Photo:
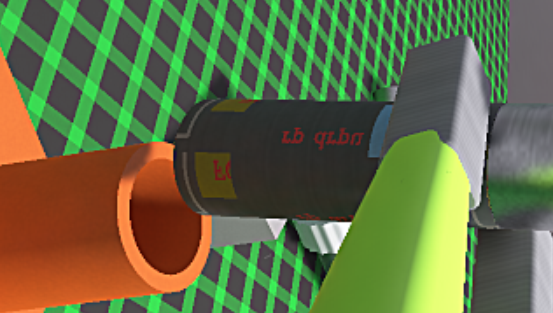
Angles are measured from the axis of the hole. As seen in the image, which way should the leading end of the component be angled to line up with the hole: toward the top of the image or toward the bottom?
bottom

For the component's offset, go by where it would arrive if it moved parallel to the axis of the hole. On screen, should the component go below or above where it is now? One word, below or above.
below

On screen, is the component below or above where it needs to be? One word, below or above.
above

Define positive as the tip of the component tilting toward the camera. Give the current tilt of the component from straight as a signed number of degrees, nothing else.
-3

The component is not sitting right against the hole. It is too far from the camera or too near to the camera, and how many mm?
Too near to the camera, by 8.4 mm.

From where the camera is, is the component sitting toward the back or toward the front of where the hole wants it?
front
